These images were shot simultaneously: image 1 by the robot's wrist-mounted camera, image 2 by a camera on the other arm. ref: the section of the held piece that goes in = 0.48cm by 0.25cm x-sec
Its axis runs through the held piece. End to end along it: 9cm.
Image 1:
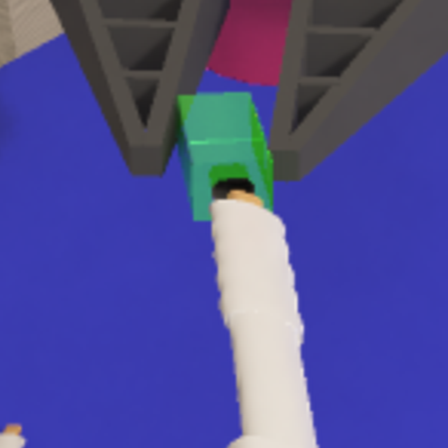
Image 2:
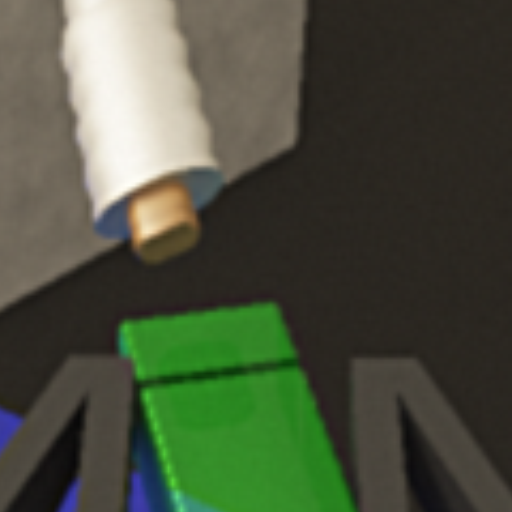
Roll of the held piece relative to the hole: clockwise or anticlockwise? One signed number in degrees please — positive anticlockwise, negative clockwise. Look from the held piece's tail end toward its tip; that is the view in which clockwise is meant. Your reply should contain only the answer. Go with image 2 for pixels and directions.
-24.1

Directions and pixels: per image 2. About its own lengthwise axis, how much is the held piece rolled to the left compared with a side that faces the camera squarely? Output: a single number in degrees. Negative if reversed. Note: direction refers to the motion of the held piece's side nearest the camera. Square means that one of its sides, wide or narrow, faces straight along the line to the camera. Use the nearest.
14.1

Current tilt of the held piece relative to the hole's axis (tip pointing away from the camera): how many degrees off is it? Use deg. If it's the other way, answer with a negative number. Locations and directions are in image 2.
-1.0

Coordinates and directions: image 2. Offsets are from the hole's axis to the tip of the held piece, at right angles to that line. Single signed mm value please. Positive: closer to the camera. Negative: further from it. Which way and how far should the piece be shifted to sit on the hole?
-3.3

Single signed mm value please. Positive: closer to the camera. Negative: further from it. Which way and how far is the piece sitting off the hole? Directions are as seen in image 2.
3.3

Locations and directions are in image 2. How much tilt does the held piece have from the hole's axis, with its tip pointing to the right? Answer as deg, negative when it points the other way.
-3.5

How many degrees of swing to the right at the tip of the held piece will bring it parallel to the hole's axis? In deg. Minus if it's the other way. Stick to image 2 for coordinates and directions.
3.5

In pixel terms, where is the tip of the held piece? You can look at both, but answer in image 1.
(244, 201)

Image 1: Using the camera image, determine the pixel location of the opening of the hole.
(233, 190)

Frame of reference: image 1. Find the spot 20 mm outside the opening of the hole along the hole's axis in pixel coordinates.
(253, 261)

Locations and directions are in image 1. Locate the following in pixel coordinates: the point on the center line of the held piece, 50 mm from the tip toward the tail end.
(276, 418)

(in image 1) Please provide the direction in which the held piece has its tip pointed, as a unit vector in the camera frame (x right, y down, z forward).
[-0.14, -0.50, 0.85]

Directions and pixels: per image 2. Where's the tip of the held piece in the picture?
(167, 242)

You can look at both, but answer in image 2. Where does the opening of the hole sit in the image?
(199, 363)

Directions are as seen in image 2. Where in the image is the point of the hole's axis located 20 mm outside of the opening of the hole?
(145, 201)

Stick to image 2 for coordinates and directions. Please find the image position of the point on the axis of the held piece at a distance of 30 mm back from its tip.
(119, 31)

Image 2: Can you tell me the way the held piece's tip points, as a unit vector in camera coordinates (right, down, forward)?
[0.18, 0.52, -0.84]

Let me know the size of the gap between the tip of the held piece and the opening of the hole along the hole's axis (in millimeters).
9.8 mm

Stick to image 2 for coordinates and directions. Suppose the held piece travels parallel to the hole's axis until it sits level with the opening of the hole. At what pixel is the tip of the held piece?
(196, 325)

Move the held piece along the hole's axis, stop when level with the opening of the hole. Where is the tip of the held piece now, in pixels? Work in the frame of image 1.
(234, 168)

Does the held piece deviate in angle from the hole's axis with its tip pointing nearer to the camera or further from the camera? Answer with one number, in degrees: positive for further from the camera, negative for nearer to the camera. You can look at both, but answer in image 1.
0.8

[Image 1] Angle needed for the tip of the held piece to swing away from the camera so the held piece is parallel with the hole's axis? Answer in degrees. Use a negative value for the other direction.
-0.8
